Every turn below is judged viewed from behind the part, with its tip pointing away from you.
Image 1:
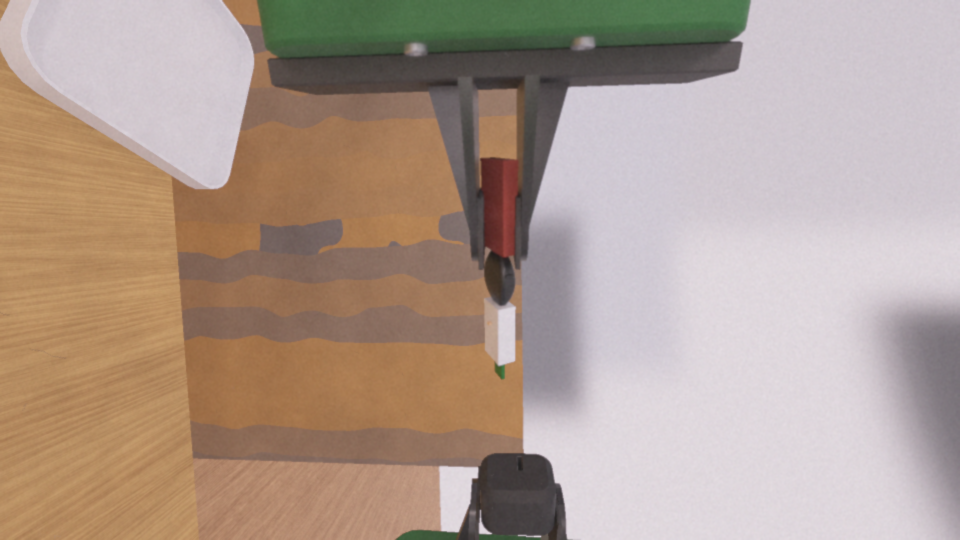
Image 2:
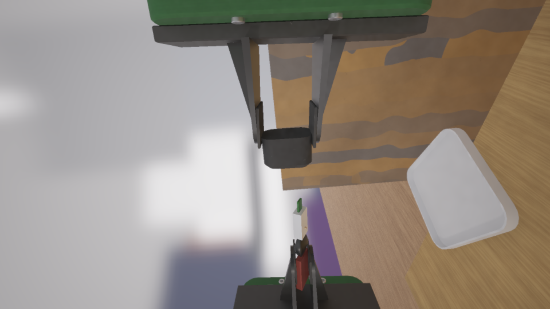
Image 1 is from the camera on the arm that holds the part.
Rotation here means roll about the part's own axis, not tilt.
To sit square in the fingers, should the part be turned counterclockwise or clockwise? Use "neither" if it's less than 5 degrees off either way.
clockwise
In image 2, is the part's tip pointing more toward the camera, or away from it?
toward
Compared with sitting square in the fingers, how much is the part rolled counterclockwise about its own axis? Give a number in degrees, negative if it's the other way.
26.5
